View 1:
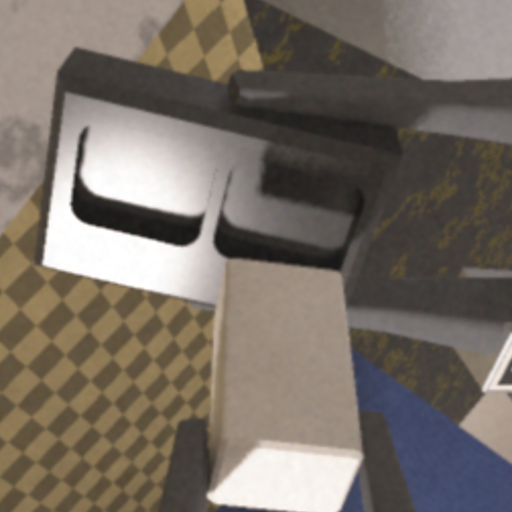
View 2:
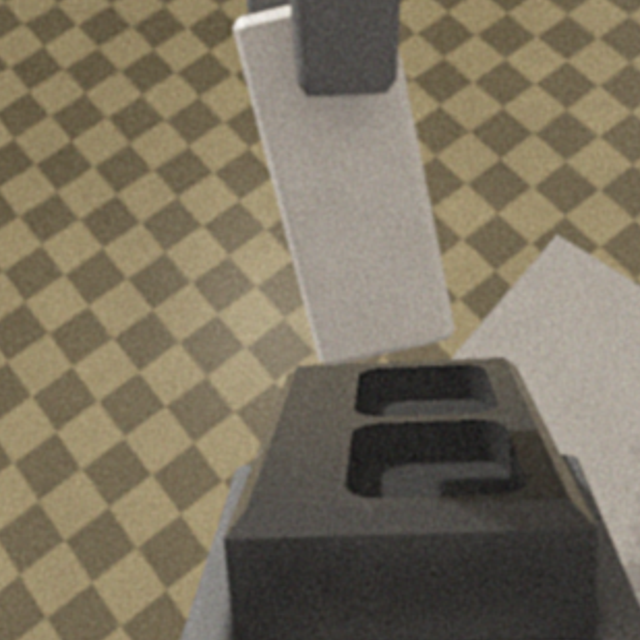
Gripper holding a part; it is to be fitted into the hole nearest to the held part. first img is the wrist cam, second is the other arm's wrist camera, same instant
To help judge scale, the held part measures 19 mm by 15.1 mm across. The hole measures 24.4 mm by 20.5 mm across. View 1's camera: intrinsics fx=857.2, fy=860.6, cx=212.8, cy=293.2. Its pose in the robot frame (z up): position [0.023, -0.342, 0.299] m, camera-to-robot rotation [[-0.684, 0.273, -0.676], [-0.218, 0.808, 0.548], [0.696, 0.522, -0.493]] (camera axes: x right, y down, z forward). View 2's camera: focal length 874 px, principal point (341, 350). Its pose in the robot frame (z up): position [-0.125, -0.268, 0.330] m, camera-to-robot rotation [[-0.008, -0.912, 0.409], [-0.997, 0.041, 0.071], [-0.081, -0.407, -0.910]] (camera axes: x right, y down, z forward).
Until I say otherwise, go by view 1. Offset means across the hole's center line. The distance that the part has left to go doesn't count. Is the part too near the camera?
No
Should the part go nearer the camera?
Yes
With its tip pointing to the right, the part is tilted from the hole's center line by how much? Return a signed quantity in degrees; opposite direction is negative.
-3
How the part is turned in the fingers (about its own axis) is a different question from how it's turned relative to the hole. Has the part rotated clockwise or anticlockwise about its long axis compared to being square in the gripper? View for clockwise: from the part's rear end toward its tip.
clockwise
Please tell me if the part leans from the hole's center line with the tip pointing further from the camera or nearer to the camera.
nearer
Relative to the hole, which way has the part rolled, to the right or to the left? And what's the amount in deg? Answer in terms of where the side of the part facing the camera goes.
4 degrees left
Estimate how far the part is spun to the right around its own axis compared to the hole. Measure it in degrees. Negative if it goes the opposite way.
-4
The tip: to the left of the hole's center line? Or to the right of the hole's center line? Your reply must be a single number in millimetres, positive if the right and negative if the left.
-1.3
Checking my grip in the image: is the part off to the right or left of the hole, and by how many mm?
Left, 1.3 mm
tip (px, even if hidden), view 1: (276, 295)
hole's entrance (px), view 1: (287, 222)
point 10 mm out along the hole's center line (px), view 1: (286, 250)
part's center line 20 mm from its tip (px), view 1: (279, 388)
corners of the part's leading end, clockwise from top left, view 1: (230, 258), (337, 271), (318, 329), (218, 317)
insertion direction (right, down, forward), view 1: [0.09, -0.54, 0.84]
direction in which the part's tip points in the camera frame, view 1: [0.03, -0.69, 0.73]
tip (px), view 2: (382, 327)
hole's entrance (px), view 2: (431, 454)
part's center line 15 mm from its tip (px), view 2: (354, 204)
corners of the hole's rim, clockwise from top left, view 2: (352, 423), (503, 418), (532, 494), (343, 499)
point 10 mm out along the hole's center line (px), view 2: (429, 376)
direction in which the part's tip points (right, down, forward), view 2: [0.23, 0.91, 0.34]
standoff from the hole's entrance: 16.2 mm
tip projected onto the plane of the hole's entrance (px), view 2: (388, 455)
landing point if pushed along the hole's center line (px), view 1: (278, 246)
